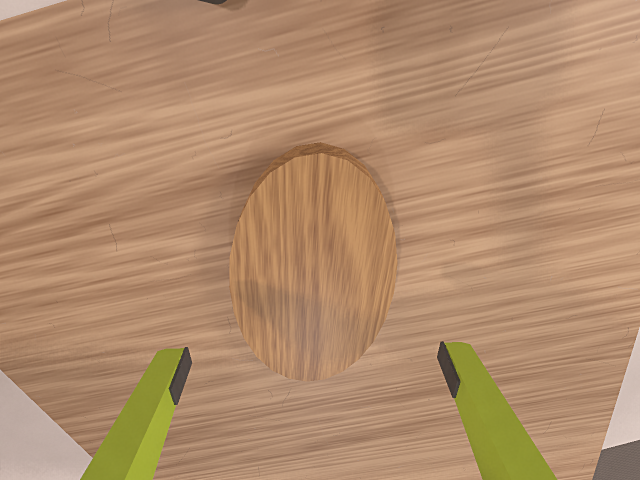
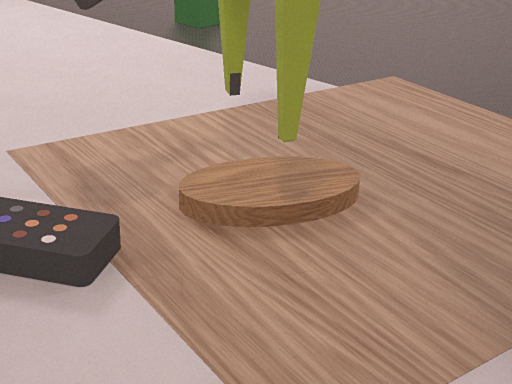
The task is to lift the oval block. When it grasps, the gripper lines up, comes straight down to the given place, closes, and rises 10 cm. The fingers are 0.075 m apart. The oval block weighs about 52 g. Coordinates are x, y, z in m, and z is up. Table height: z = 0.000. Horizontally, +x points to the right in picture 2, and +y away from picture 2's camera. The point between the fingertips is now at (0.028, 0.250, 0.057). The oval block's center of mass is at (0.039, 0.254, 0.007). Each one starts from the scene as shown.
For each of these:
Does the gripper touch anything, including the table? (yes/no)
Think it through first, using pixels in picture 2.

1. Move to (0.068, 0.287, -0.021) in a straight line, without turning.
Path of the gripper's tip: (257, 114) to (310, 206)
Height above the table: 0.057 m to -0.021 m
After 0.054 m, a finger hits the oval block at (310, 194).
Answer: yes

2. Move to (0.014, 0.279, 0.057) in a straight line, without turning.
Path of the gripper's tip: (257, 114) to (235, 98)
Height above the table: 0.057 m to 0.057 m
Nothing is in the way.
Answer: no
